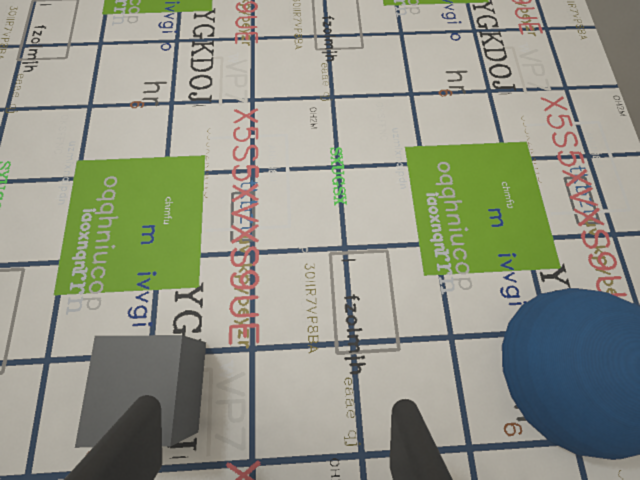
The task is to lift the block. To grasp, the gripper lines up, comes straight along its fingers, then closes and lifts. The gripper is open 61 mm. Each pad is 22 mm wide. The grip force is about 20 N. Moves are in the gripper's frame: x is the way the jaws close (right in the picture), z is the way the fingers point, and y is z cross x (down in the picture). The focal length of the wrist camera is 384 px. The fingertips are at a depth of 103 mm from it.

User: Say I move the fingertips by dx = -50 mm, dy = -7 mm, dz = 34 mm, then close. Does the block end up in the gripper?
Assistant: Yes

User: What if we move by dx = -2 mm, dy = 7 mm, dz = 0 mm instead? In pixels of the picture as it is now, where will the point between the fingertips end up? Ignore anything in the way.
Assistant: (270, 459)

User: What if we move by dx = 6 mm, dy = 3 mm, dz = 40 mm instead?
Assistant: (303, 379)

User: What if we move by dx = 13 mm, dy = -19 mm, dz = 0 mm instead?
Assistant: (326, 369)
